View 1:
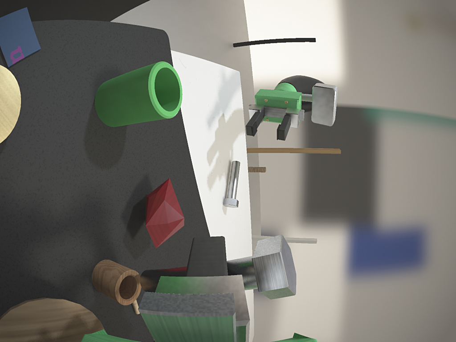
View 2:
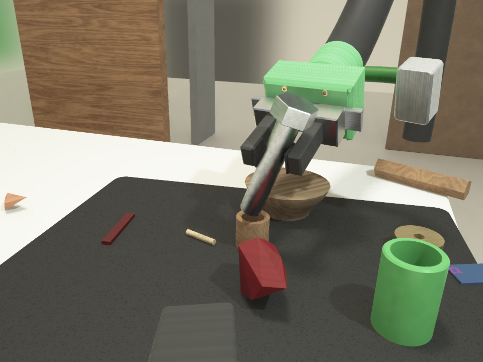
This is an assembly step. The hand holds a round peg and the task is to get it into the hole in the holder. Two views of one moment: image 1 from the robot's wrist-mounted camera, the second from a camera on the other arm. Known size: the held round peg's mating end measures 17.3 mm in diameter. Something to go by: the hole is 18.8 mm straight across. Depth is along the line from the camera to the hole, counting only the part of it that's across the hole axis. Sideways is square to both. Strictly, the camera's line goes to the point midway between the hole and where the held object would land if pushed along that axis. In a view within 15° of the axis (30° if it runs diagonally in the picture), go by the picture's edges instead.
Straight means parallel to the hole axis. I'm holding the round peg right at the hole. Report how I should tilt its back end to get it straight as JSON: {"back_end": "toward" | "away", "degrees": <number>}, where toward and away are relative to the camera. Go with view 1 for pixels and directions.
{"back_end": "away", "degrees": 17}
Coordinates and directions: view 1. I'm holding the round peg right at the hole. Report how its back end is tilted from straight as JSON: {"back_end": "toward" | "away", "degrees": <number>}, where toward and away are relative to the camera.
{"back_end": "toward", "degrees": 17}
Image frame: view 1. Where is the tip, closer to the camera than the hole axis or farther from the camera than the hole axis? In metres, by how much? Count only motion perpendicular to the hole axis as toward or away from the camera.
farther, 0.0039 m
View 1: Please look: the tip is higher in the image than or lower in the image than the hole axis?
higher
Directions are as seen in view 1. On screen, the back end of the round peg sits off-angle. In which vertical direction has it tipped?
Up
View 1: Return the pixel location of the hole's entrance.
(129, 288)
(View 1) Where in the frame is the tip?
(149, 281)
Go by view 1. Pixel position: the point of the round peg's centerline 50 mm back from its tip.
(208, 278)
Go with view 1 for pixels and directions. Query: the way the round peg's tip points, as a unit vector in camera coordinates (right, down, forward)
[-0.88, 0.34, 0.34]
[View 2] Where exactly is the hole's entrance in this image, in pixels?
(252, 215)
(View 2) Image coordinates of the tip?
(250, 209)
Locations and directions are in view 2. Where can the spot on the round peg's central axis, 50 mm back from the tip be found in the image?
(273, 157)
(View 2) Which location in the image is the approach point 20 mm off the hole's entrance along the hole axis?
(253, 193)
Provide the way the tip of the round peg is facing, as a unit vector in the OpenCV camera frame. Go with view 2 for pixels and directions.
[-0.32, 0.79, 0.52]
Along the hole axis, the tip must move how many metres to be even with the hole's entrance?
0.0115 m
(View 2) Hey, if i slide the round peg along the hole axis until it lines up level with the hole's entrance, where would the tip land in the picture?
(250, 222)
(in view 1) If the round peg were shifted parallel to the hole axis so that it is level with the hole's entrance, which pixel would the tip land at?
(137, 276)
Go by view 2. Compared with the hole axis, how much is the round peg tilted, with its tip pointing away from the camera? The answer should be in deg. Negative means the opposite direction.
11
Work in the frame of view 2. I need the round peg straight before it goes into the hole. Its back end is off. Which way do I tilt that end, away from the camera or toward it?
Away from the camera.
